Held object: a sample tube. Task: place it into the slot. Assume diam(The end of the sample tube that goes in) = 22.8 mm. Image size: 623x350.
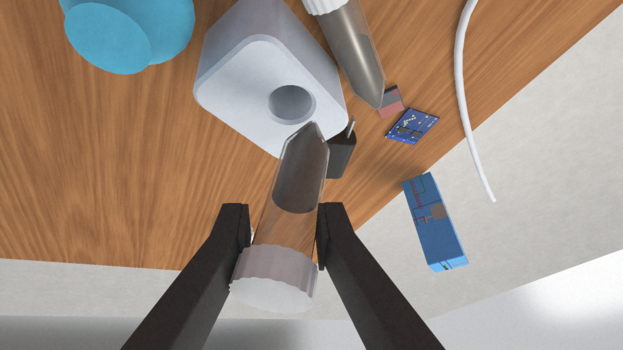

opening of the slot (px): (290, 106)
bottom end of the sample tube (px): (312, 125)
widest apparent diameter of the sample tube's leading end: 11 px
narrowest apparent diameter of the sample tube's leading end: 8 px
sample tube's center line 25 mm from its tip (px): (304, 157)
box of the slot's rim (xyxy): [267, 87, 312, 122]
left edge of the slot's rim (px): (268, 108)
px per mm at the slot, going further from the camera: 1.5
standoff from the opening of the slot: 0.0071 m
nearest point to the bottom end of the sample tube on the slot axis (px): (290, 115)
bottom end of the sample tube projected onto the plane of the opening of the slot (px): (311, 115)
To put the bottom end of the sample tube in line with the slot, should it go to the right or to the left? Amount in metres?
0.0107 m left
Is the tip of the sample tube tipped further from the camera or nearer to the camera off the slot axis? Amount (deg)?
6.9° further
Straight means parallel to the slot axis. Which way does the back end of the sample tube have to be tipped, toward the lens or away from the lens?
Away from the lens
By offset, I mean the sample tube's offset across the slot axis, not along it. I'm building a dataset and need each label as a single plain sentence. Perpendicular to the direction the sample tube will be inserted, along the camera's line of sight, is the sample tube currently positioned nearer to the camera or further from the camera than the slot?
It is positioned further from the camera.
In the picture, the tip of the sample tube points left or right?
right
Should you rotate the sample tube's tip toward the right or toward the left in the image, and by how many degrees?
Toward the left, 13.4°
